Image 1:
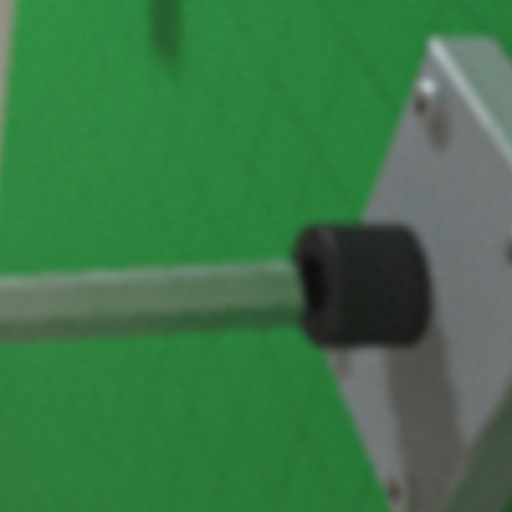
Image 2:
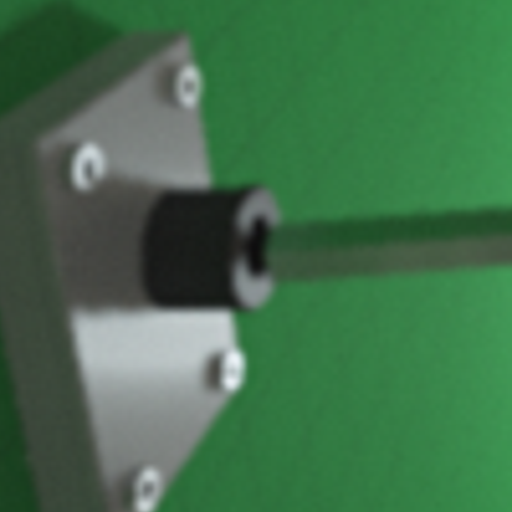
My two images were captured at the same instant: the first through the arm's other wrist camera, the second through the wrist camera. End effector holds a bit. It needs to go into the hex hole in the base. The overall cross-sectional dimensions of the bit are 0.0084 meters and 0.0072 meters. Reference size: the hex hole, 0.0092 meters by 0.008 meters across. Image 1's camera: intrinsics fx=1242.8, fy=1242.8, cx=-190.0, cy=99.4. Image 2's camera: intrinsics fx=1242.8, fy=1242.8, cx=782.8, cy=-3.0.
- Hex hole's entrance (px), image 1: (313, 285)
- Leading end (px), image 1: (295, 293)
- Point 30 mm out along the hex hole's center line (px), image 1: (73, 287)
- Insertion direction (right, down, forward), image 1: [1.00, -0.01, 0.01]
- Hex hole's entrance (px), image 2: (258, 247)
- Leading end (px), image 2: (275, 253)
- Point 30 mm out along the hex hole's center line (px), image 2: (495, 245)
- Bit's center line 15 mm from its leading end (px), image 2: (394, 245)
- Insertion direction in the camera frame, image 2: [-1.00, 0.01, -0.01]
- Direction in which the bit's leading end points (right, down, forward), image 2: [-1.00, 0.08, 0.01]
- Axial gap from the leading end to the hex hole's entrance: 2.7 mm
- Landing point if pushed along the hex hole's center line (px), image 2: (254, 254)
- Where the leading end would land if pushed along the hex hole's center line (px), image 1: (317, 293)

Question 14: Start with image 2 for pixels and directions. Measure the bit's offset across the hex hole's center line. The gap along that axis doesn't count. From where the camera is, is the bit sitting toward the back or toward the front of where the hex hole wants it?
front

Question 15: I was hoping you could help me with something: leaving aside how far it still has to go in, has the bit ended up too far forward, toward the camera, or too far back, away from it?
forward

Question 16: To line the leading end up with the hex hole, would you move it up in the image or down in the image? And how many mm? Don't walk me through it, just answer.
0.8 mm up

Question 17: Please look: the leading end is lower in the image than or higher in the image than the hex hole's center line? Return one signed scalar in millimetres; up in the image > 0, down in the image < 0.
-0.8

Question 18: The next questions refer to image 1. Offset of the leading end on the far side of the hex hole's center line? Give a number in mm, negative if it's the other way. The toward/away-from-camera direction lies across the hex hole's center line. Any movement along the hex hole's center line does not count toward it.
-1.1
